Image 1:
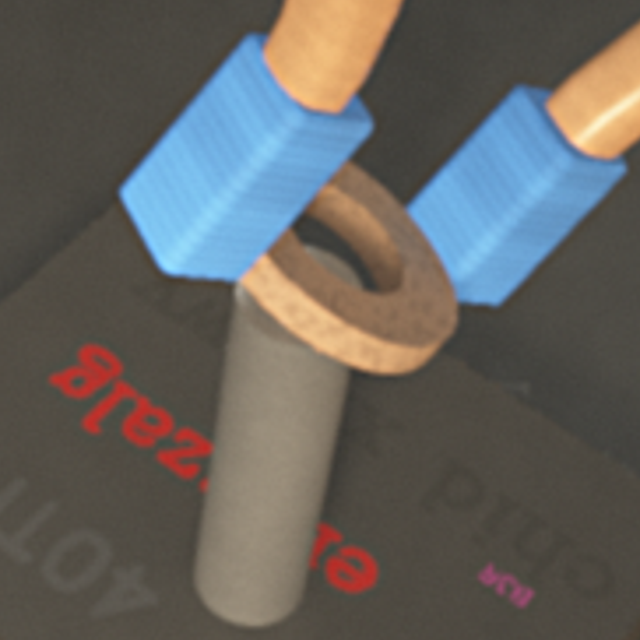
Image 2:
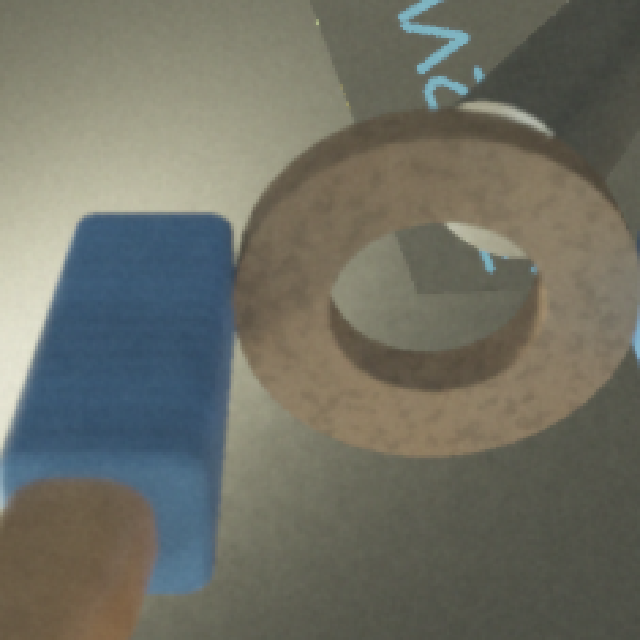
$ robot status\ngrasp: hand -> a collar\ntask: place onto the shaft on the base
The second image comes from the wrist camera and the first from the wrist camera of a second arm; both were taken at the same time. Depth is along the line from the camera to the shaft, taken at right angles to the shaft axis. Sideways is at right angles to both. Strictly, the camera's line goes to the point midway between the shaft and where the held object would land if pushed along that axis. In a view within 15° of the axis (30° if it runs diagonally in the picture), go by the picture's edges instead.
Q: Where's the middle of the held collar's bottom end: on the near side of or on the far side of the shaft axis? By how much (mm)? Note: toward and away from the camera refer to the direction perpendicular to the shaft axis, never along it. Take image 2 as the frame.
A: 3 mm to the far side
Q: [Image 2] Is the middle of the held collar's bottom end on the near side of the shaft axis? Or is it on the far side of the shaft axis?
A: Far side
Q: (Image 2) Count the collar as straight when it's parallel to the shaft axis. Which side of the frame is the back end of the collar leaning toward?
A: Right
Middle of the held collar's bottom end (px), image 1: [318, 262]
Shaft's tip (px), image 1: [300, 295]
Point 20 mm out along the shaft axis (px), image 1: [323, 166]
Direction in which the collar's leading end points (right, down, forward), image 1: [-0.56, 0.71, 0.43]
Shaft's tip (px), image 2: [496, 181]
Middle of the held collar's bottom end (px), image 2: [431, 273]
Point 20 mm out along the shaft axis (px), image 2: [377, 316]
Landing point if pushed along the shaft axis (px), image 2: [481, 214]
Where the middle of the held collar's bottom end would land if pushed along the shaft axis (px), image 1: [308, 321]
